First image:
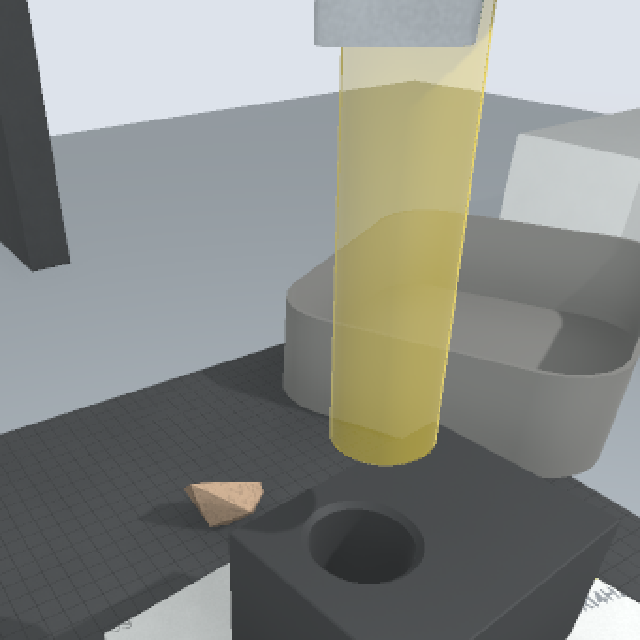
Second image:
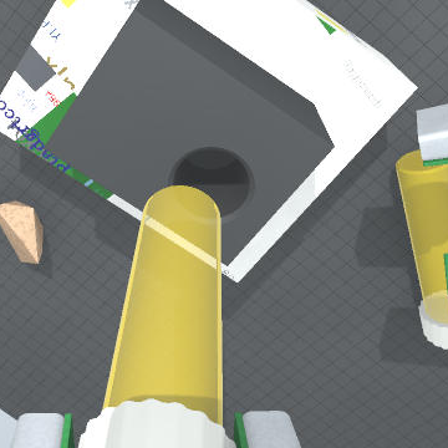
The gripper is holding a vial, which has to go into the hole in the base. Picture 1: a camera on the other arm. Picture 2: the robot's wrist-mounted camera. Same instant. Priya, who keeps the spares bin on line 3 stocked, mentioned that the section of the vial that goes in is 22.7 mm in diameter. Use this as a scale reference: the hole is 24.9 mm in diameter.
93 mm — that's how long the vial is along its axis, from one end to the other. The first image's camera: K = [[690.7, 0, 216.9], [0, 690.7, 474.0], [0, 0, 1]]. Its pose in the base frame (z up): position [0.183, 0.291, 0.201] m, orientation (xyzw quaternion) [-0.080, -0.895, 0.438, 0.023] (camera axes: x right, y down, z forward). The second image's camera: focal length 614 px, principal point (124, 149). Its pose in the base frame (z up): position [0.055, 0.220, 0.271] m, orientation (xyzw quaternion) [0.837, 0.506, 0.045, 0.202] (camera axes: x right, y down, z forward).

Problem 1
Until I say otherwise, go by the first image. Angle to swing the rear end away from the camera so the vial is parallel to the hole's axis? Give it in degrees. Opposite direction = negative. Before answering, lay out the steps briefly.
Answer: If it were straight, the vial would be seen about 56° from end-on
It's seen about 56° from end-on
Its rear end leans 56 - 56 = 0°
Answer: 0
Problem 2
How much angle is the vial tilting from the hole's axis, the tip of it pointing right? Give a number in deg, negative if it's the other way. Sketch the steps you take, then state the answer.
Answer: Tip at (382, 438)
50 mm back along its center line: (401, 203)
If it were straight, that would be at (415, 204)
The difference has a component of 14.8 px left
At about 5.84 px/mm, that's 14.8 / 5.84 = 2.5 mm
Its rear end leans asin(2.5 / 50) = 3° that way, so its tip points right
Answer: 3
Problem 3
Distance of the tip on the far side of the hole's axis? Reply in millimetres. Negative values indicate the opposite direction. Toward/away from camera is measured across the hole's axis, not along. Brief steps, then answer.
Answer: The first image: tip at (382, 438), hole at (362, 539)
The second image: tip at (181, 217), hole at (211, 186)
Let g be the gap along the axis, d the offset away from the first image's camera, and s the offset to the right in the first image
s ≈ 1.3 mm
In the first image it looks 22.6 mm out along the axis: 0.74 g + 0.68 d = 22.6
In the second image it looks -8.6 mm across the axis (right is positive): -1.0 d - 0.03 s = -8.6
Solving: g = 22.7 mm, d = 8.6 mm
Answer: 8.6
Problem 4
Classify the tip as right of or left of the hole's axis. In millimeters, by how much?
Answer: 1.3 mm right
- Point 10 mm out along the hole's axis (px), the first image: (366, 506)
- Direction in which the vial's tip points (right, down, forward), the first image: [0.07, 0.80, 0.60]
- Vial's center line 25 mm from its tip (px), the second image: (176, 269)
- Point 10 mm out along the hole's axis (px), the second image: (211, 201)
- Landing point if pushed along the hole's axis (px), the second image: (184, 183)
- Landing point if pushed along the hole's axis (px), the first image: (370, 516)
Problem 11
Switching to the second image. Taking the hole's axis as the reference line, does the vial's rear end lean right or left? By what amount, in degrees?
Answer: 0°
